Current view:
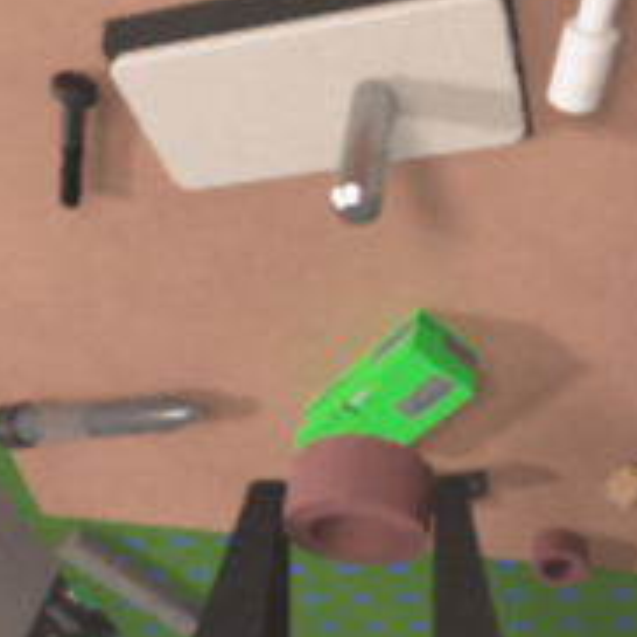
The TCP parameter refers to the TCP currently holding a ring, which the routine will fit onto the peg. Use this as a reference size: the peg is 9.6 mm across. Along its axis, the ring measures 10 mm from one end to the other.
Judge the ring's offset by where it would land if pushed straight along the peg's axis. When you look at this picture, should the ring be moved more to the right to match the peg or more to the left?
left
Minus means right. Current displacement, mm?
-8.0 mm
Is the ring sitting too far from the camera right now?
No
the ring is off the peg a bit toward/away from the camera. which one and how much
toward, 15.2 mm
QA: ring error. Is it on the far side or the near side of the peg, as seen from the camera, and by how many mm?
Near side, 15.2 mm
